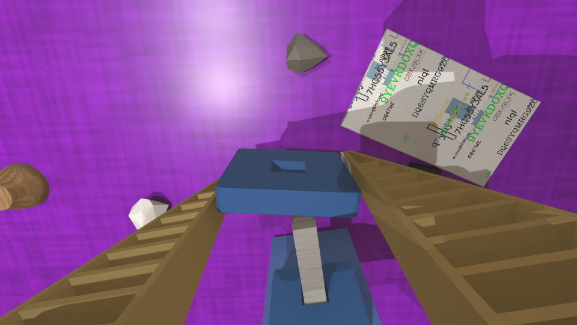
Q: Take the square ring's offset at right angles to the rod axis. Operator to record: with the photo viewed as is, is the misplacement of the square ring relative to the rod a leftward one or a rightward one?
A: Leftward
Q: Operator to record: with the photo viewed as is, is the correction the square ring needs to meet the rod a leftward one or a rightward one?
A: Rightward
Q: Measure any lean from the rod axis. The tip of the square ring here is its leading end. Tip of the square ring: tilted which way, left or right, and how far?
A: 11° to the left
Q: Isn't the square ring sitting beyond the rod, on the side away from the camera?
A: No
